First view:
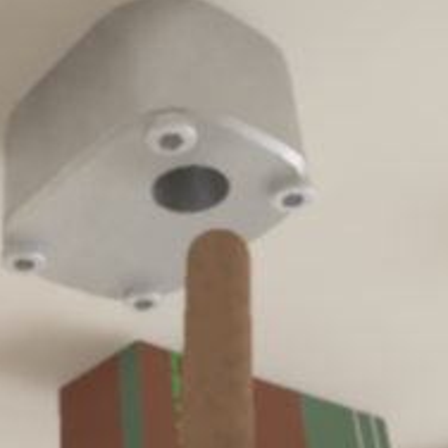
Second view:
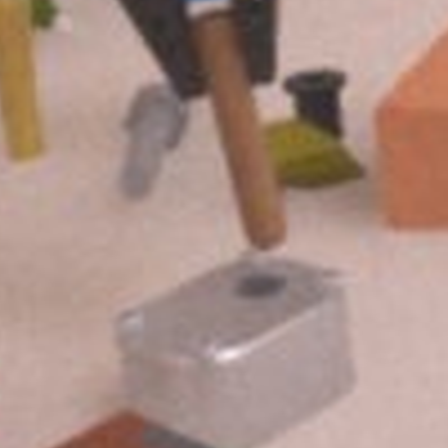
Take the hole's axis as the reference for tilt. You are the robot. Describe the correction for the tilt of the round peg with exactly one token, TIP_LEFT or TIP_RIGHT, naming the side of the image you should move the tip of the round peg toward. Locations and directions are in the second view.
TIP_LEFT
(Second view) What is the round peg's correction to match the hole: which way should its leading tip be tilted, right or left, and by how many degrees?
Left, 6 degrees
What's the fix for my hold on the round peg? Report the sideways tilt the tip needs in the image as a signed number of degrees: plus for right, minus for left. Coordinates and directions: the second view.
-6°
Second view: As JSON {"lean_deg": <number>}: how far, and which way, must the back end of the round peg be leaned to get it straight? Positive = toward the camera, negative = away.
{"lean_deg": 2}
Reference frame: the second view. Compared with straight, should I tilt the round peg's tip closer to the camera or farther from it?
Farther from the camera.
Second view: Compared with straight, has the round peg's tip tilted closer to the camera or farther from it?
Closer to the camera.
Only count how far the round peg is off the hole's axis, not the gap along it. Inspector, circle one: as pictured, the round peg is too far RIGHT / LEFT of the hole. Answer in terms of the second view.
Right
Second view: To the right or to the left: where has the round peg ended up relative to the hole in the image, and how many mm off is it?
To the right, 3.0 mm
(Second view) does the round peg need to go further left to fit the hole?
yes
